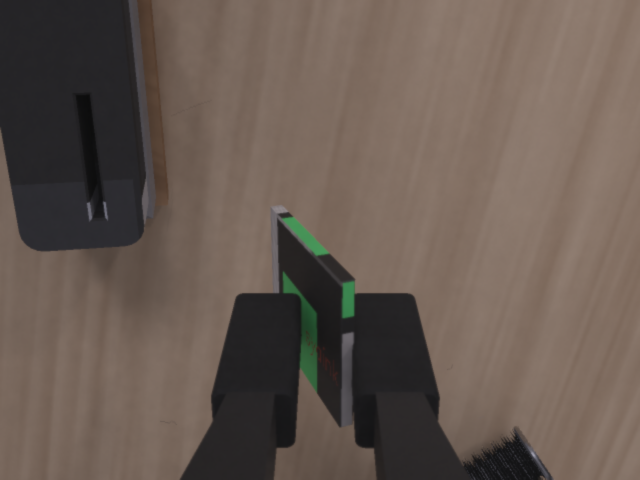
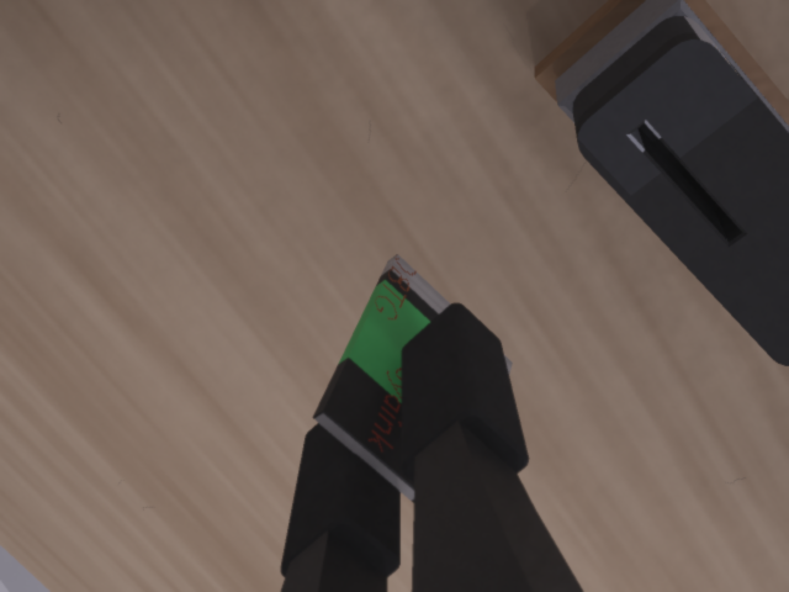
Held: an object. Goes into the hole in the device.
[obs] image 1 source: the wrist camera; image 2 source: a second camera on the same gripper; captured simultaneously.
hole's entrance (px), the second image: (688, 185)

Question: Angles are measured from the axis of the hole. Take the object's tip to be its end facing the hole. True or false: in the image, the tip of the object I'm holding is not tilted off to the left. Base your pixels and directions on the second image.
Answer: True
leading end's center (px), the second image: (451, 311)
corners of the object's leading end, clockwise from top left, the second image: (388, 260), (397, 252), (512, 361), (502, 367)

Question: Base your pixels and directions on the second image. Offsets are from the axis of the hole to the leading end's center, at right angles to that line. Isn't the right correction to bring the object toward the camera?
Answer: Yes

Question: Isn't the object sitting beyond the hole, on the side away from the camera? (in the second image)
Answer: Yes
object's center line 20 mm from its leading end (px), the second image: (417, 407)
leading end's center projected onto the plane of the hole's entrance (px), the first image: (266, 225)

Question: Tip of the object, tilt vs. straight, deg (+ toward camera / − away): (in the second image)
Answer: 7°
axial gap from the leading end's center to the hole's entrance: 21.5 mm

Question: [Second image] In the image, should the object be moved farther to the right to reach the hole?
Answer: Yes

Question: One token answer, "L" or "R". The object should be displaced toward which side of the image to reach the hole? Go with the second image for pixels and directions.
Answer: R
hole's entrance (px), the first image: (90, 159)
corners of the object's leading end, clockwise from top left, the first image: (269, 206), (281, 204), (284, 325), (273, 327)
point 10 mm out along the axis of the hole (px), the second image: (699, 211)
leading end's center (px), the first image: (277, 268)
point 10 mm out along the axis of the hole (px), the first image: (83, 174)
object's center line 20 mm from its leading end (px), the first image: (317, 318)
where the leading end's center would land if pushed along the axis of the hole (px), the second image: (461, 246)
